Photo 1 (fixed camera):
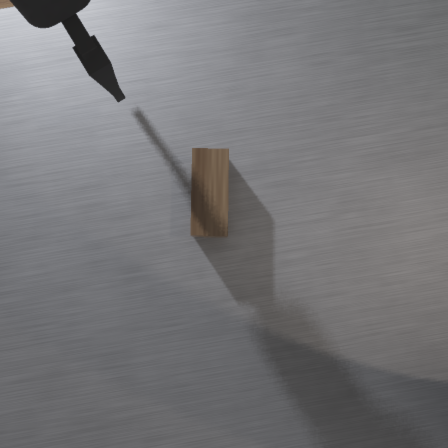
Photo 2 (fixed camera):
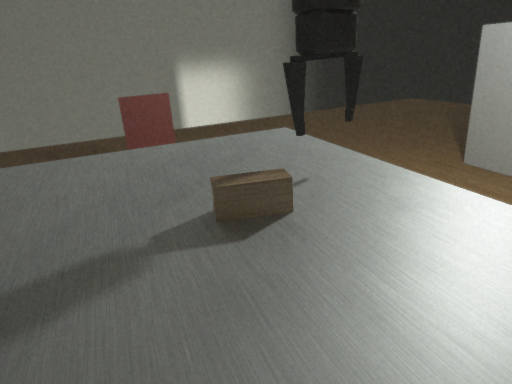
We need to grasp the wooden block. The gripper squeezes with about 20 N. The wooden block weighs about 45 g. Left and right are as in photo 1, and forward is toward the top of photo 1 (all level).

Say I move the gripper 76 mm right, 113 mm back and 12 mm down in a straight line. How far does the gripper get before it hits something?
All the way
